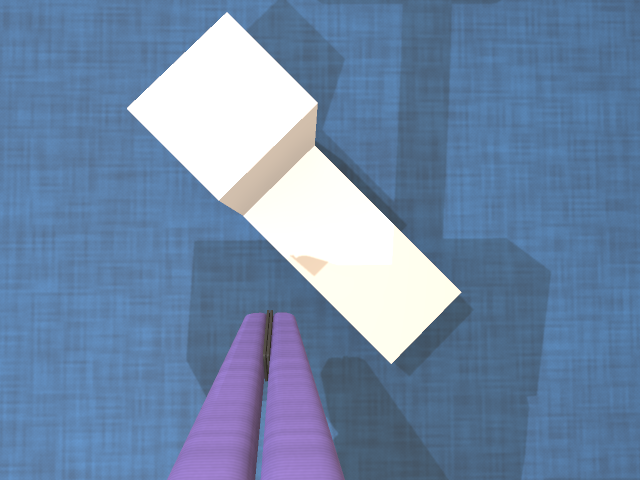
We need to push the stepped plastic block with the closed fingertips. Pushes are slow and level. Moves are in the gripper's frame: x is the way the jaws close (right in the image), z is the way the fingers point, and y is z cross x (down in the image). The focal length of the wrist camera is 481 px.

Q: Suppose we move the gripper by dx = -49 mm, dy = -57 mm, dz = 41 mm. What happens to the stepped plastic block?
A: It slides along with almost no turn.
